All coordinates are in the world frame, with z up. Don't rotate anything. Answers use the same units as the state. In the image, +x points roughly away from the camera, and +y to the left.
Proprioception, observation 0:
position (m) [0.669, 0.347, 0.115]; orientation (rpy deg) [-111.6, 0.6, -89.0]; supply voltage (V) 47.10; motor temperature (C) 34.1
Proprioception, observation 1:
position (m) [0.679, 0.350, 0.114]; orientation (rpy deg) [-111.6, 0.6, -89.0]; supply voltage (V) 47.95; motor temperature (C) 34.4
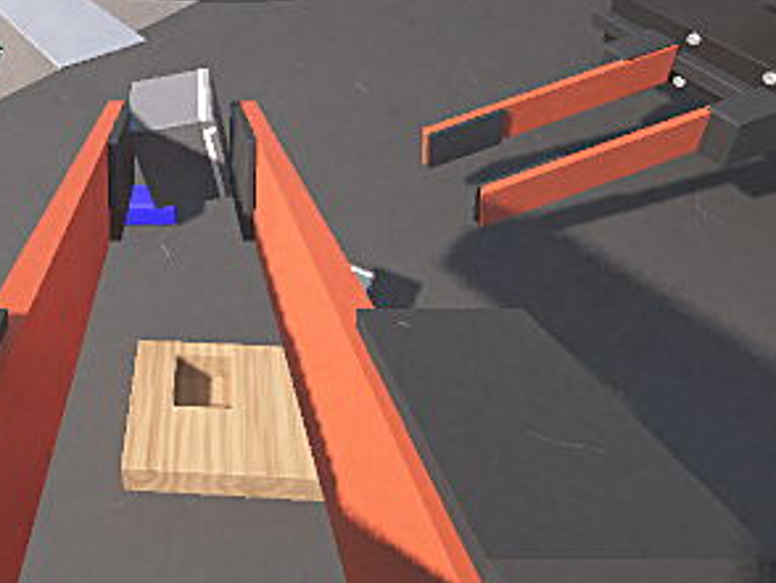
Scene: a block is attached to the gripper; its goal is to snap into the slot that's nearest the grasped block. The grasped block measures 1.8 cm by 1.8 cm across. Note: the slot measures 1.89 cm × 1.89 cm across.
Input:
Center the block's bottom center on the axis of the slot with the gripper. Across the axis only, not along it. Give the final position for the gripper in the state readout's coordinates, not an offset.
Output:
[0.684, 0.347, 0.114]
